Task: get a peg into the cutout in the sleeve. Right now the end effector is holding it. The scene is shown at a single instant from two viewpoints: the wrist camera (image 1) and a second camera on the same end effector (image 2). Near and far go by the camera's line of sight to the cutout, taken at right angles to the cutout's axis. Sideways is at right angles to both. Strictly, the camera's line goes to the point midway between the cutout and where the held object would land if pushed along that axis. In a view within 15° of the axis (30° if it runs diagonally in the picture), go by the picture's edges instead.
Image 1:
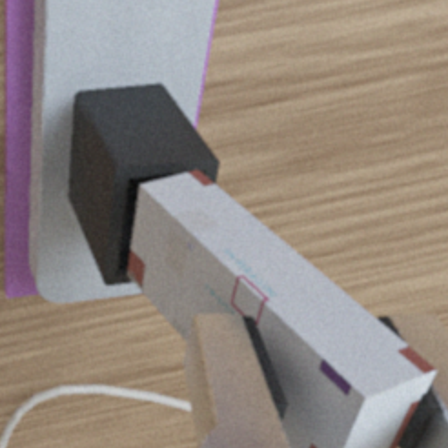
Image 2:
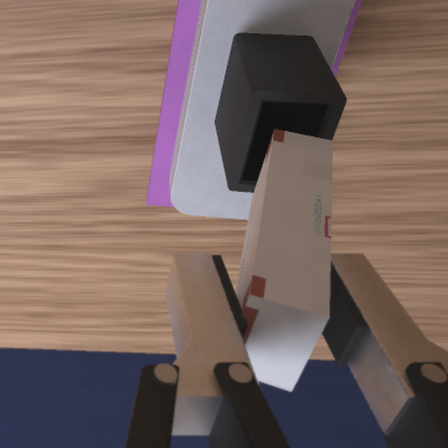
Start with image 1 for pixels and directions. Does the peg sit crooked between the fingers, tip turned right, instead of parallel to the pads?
no
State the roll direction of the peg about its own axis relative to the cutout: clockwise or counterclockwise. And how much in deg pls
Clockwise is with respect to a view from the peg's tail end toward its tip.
clockwise, 1°
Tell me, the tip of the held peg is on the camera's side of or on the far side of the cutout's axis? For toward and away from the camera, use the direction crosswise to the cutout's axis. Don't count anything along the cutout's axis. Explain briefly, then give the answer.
Image 1: tip at (161, 224), cutout at (159, 225)
Image 2: tip at (289, 171), cutout at (283, 146)
Let g be the gap along the axis, d the offset away from image 1's camera, and s the offset to the right in image 1
s ≈ 0.7 mm
In image 1 it looks 0.1 mm out along the axis: 0.68 g + 0.73 d = 0.1
In image 2 it looks 8.1 mm out along the axis: 0.6 g - 0.8 d + 0.01 s = 8.1
Solving: g = 6.1 mm, d = -5.5 mm
Answer: camera's side
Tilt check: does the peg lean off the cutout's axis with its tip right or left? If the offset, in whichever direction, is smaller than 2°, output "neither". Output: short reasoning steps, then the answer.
Tip at (161, 224)
50 mm back along its center line: (301, 361)
If it were straight, that would be at (246, 376)
The difference has a component of 57.0 px right
At about 5.16 px/mm, that's 57.0 / 5.16 = 11.0 mm
Its tail end leans asin(11.0 / 50) = 13° that way, so its tip points left
Answer: left
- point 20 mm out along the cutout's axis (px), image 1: (186, 276)
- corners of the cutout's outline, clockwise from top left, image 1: (130, 181), (202, 173), (185, 265), (119, 273)
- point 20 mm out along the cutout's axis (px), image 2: (297, 185)
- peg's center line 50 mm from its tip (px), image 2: (277, 284)
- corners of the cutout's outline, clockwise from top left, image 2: (264, 103), (329, 106), (301, 186), (242, 181)
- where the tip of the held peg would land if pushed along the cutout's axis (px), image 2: (286, 160)
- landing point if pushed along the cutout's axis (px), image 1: (153, 210)
